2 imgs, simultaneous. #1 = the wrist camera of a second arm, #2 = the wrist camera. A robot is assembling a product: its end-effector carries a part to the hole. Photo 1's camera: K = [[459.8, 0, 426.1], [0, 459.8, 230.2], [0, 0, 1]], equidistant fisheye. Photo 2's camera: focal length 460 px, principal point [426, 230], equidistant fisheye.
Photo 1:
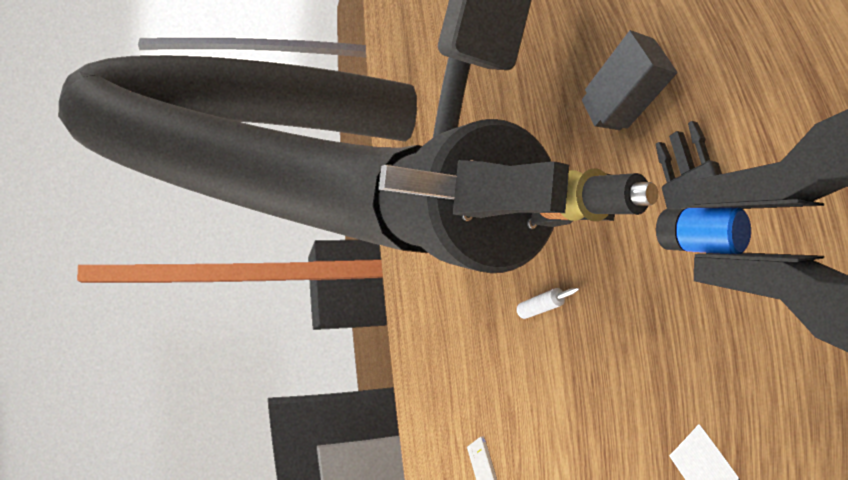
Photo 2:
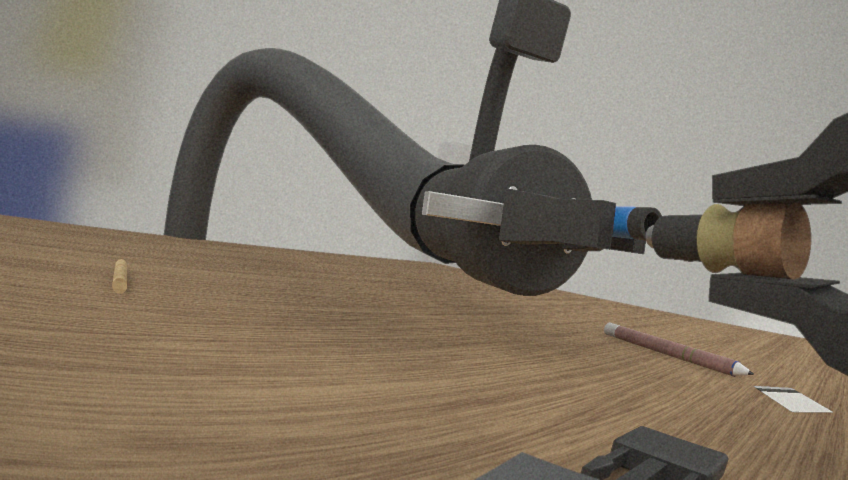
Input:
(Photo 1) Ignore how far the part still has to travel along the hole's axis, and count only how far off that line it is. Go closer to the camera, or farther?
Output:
Closer.
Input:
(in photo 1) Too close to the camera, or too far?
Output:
Too far.
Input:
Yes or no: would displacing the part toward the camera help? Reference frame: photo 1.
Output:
Yes
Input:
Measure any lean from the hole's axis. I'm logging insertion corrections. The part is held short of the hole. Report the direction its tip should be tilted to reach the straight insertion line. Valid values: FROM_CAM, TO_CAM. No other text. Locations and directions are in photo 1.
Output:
TO_CAM
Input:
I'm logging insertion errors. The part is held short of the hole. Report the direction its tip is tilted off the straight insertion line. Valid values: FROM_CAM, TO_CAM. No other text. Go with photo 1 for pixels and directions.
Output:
FROM_CAM
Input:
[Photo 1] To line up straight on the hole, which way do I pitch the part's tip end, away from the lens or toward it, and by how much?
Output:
Toward the lens, 2.8°
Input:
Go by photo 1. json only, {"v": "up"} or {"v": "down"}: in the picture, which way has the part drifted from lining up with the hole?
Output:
{"v": "up"}
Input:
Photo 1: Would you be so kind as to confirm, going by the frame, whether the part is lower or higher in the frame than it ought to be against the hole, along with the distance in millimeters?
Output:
Higher, 10.1 mm
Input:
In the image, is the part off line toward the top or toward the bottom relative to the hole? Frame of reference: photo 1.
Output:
Toward the top
